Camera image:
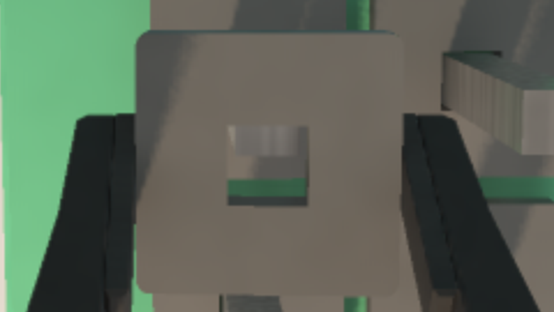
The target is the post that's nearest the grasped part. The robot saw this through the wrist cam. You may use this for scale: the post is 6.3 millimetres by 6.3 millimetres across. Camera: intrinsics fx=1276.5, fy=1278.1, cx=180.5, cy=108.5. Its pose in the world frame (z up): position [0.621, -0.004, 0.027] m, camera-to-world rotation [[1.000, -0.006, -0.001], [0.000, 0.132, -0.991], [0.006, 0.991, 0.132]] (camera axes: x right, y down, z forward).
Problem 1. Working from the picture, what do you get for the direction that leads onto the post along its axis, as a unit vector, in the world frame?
[0.00, -1.00, 0.00]

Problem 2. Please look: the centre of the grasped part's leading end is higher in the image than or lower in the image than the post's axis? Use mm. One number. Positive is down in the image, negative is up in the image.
3

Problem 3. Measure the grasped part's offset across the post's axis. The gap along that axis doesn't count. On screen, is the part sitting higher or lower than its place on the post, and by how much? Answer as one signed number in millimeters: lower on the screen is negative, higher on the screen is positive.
-3 mm

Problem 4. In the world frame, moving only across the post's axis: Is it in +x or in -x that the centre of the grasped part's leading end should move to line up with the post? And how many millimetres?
0 mm

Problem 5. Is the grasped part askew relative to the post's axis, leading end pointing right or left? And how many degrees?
2.7 degrees right

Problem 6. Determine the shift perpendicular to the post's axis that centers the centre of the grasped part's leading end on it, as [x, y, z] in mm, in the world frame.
[0.2, 0.0, -2.9]

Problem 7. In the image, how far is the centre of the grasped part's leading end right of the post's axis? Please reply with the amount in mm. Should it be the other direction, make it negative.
0

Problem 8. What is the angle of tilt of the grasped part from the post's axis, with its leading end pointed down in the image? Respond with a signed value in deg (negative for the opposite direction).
-0.1
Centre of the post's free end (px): (267, 124)
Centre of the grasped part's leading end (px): (267, 157)
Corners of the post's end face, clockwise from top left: (235, 92), (300, 91), (299, 155), (235, 156)

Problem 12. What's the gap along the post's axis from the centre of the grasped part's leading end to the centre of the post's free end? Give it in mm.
Hard to tell from nearly end-on: probably 0 to 10 mm. A side view would settle it.
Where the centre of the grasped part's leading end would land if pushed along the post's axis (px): (265, 153)
